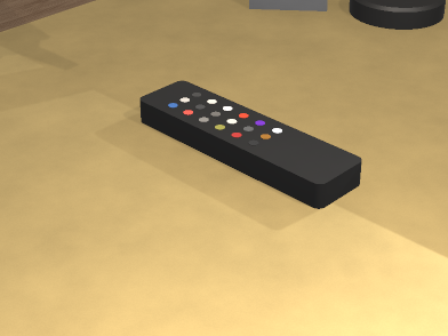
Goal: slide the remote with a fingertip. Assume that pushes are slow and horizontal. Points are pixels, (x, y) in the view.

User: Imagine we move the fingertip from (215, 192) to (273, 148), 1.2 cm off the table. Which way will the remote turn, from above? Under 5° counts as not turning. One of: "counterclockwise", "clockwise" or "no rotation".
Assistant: counterclockwise
